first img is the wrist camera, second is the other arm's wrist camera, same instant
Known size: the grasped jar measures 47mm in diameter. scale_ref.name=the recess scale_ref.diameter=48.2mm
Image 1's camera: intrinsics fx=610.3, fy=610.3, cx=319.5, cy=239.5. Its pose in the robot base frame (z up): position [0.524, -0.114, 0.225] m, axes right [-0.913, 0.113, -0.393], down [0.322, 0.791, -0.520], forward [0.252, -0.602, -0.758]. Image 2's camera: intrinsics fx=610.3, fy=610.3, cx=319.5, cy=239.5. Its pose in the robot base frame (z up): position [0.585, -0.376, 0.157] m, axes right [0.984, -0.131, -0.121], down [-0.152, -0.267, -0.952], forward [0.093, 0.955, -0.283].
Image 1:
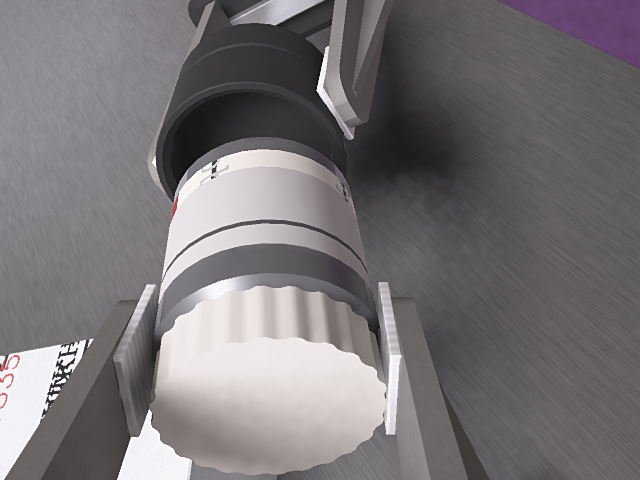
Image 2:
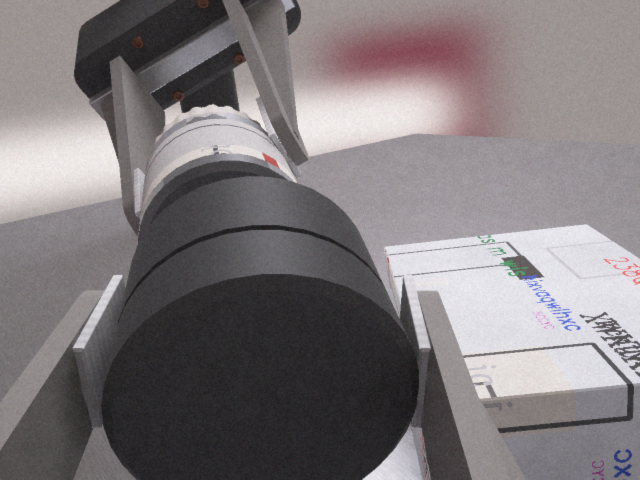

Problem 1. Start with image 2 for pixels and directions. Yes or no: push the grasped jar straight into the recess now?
No. Swing the grasped jar's back end 3° right, pivoting on its leading end. Shift the grasped jar 4.9 mm right and 0.7 mm to the near side. Then guide it straight in.
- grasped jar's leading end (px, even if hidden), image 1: (264, 209)
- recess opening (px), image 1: (252, 169)
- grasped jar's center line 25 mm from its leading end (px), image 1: (266, 274)
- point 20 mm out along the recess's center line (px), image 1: (247, 212)
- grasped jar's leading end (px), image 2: (230, 247)
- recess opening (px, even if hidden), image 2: (253, 286)
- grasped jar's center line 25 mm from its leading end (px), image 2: (223, 210)
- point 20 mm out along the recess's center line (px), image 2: (248, 245)
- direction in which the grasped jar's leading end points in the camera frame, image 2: [0.21, 0.44, -0.87]
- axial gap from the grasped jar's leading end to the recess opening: 21.1 mm
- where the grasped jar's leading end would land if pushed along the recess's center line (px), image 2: (232, 291)
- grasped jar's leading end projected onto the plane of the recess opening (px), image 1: (267, 164)
